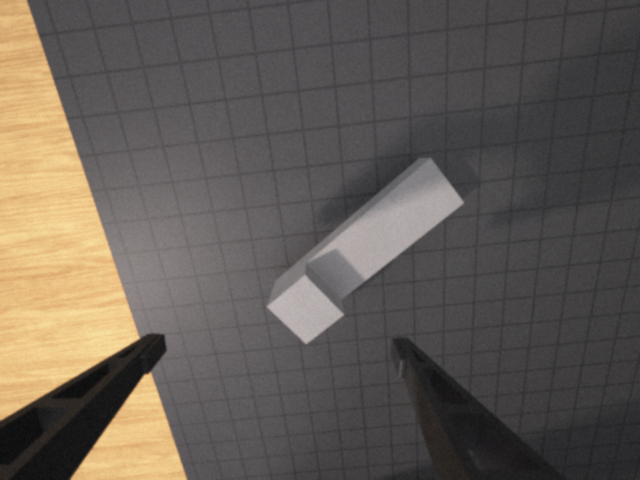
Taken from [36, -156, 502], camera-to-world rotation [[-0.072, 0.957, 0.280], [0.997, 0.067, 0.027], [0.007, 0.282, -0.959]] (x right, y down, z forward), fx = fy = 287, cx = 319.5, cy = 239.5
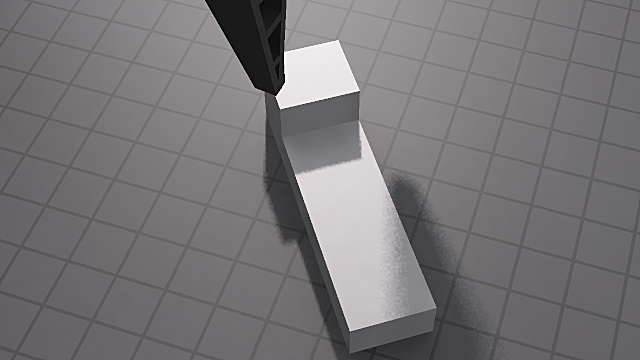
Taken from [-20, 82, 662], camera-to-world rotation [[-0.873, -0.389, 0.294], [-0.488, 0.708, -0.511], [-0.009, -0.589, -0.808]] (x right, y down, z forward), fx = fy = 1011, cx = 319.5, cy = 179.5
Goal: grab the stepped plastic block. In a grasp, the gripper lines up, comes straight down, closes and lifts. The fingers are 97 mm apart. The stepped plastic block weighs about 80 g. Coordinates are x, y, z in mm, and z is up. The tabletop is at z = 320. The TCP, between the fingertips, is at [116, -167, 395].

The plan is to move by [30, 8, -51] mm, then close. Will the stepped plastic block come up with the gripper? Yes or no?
No

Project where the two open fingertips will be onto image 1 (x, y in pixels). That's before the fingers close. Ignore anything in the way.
[223, 333] and [377, 336]

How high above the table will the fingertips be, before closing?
24 mm

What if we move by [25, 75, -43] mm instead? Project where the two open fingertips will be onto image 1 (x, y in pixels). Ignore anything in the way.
[330, 340] and [489, 343]

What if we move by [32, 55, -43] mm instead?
[297, 348] and [455, 351]
